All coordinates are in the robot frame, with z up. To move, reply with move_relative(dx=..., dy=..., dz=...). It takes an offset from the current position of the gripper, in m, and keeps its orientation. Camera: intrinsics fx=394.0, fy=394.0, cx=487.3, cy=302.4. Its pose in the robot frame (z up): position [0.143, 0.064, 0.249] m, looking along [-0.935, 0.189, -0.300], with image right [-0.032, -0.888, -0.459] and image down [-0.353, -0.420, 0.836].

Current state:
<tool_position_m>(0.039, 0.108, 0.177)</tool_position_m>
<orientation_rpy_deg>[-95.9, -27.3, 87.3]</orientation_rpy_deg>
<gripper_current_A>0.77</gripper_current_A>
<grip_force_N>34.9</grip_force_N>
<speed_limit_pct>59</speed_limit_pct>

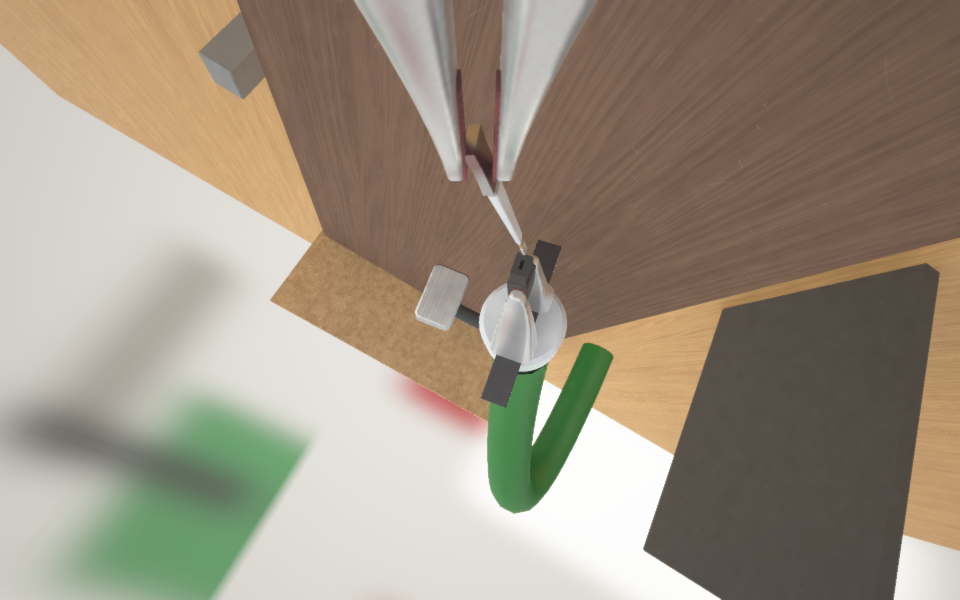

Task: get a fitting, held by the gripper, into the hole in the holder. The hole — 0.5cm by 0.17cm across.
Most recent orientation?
[-95.9, -27.3, 87.3]
